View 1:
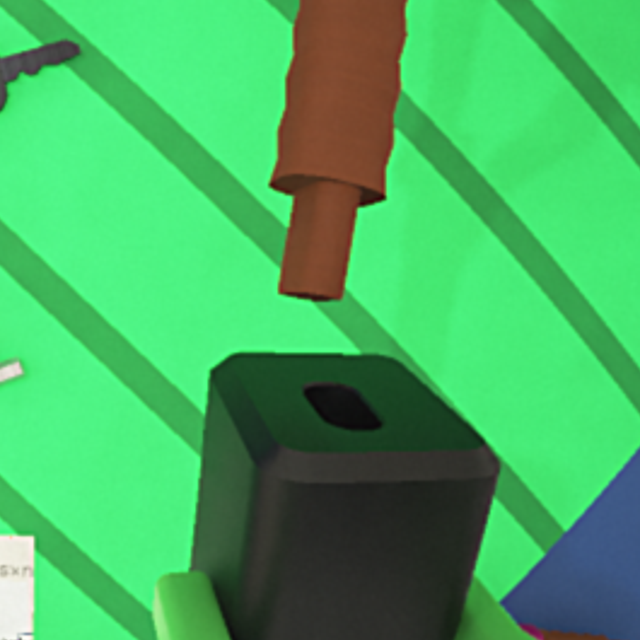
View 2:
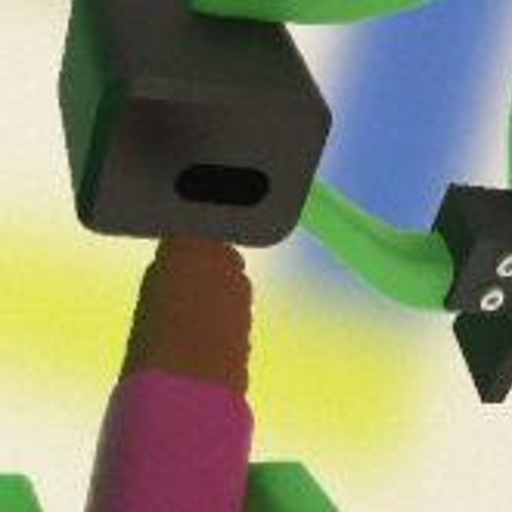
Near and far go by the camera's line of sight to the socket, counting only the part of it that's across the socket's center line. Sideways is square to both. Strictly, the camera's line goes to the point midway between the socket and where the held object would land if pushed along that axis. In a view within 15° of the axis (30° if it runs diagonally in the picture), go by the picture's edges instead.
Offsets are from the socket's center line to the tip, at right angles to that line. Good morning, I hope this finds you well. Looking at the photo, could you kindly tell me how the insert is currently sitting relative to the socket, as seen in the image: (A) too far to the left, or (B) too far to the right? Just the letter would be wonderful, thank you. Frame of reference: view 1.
A

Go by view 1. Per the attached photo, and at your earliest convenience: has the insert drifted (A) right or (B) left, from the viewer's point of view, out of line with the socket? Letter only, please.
B

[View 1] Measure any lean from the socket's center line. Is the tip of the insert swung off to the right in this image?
No.

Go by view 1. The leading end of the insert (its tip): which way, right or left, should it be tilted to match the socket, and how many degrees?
Right, 4°

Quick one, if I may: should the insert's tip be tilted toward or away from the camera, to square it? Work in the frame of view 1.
Away

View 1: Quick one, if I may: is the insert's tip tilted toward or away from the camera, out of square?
Toward

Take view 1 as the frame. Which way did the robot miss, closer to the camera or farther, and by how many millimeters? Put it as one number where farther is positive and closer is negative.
+2.8 mm
